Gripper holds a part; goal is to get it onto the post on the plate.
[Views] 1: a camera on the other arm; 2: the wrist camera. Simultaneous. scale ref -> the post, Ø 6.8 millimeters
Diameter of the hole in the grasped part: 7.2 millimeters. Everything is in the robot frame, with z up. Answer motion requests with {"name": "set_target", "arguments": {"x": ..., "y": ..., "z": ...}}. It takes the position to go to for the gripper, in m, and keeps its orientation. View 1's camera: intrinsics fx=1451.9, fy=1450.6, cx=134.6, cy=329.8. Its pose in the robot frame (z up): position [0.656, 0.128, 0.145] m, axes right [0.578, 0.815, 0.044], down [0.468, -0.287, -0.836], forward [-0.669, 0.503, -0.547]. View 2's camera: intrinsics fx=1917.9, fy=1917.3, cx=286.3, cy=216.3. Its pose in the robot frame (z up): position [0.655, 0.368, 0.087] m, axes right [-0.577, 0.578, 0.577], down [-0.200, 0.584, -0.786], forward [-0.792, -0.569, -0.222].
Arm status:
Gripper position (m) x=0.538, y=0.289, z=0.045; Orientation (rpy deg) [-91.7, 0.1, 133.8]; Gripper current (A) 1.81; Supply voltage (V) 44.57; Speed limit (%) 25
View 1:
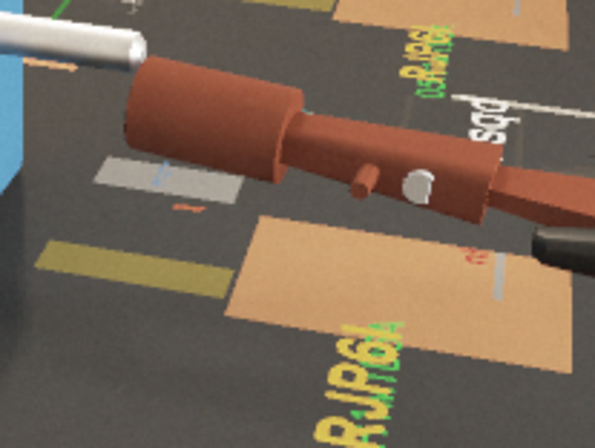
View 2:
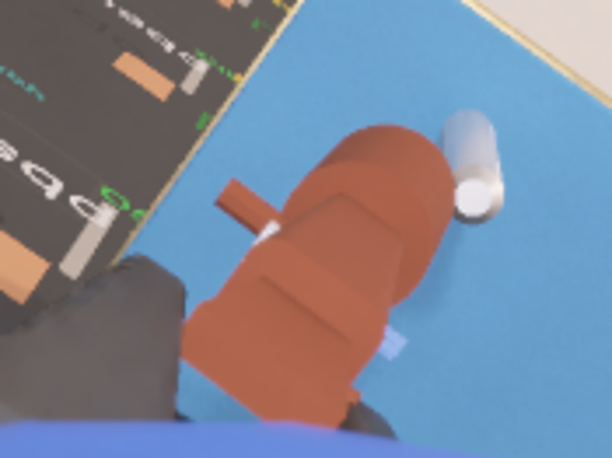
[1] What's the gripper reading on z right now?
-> 0.045
